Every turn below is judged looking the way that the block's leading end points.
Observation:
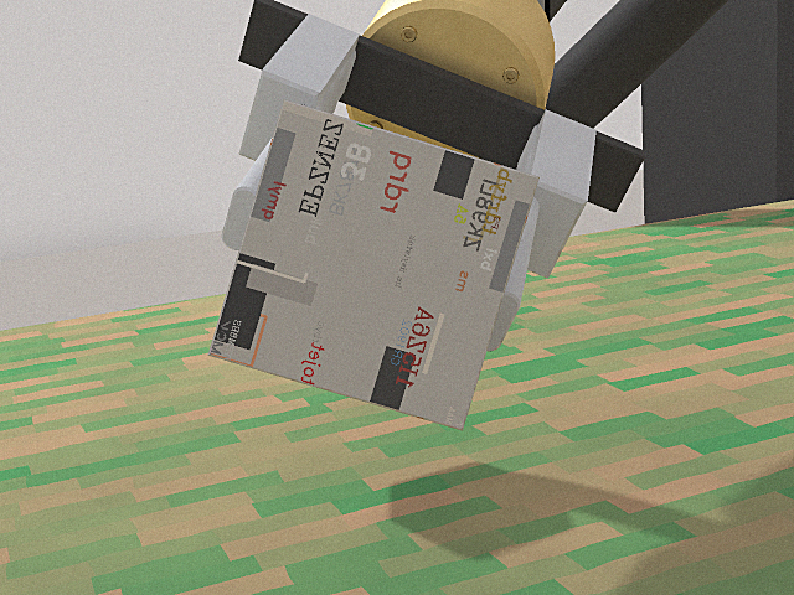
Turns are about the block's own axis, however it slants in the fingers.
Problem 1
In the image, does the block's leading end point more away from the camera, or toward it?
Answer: toward
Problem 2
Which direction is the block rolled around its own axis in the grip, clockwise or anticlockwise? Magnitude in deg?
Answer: clockwise, 5 degrees
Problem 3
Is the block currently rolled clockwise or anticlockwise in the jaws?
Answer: clockwise
